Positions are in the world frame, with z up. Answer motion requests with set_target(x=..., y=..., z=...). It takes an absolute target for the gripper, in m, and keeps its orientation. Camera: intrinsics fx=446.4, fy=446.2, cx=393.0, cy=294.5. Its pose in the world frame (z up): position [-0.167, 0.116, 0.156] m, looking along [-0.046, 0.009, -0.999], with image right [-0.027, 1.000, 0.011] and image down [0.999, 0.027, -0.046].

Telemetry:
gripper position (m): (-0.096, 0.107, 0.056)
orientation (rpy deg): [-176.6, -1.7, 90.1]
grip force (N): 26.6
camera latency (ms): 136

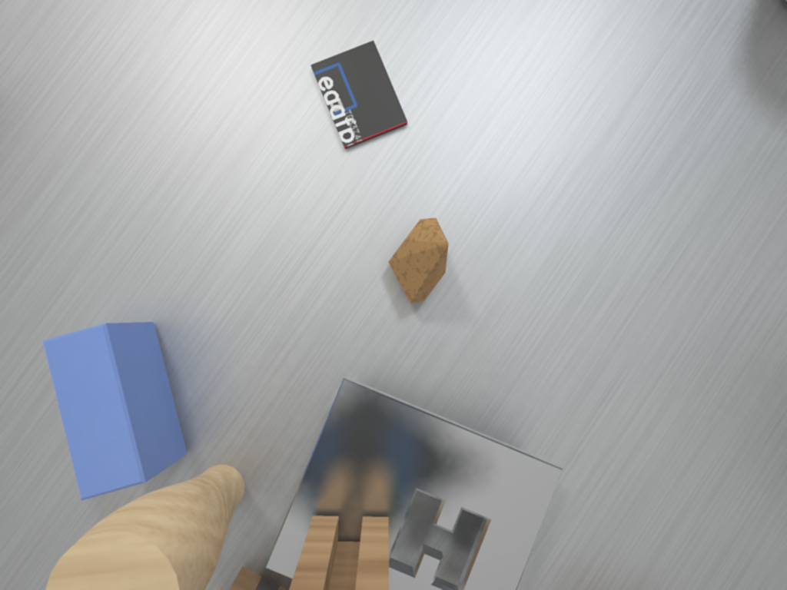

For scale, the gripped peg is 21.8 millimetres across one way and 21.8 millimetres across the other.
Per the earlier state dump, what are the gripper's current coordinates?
(-0.096, 0.107, 0.056)
